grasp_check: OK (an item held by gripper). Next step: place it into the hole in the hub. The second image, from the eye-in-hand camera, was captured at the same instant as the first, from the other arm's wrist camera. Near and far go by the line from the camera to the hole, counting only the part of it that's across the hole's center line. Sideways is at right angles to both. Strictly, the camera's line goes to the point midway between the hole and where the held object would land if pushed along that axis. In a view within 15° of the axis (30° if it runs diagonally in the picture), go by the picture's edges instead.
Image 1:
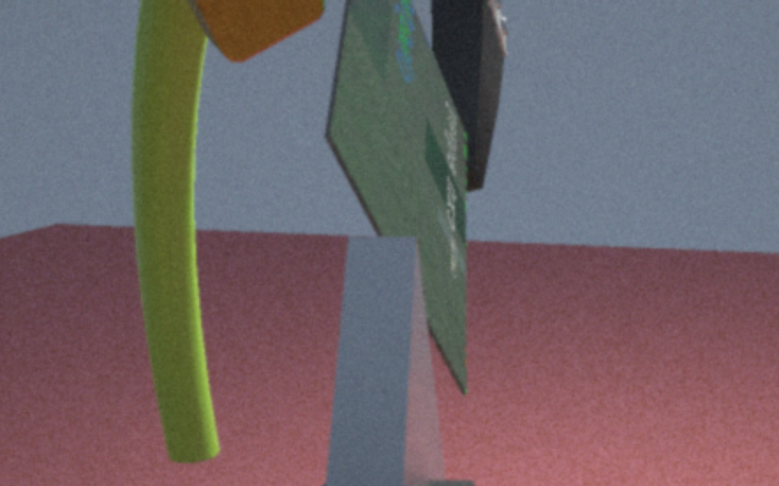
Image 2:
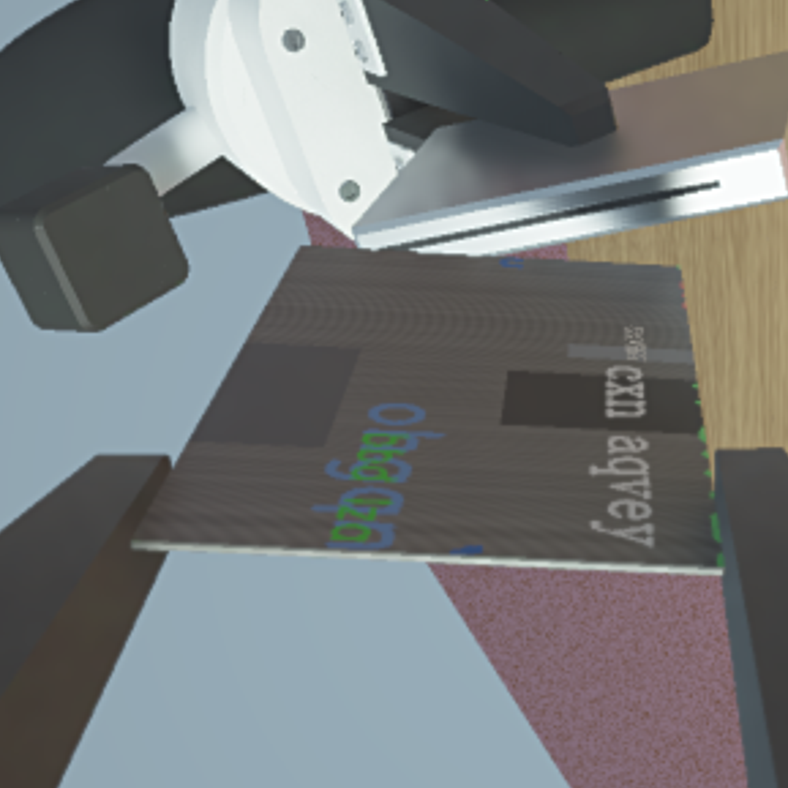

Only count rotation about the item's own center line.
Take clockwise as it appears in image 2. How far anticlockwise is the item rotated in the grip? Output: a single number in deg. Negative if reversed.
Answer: -3.8

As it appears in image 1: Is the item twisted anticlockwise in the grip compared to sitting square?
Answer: Yes

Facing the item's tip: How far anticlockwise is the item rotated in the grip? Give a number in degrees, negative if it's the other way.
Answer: 3.8

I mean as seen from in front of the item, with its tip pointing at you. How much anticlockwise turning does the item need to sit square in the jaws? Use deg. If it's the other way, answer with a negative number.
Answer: -3.8
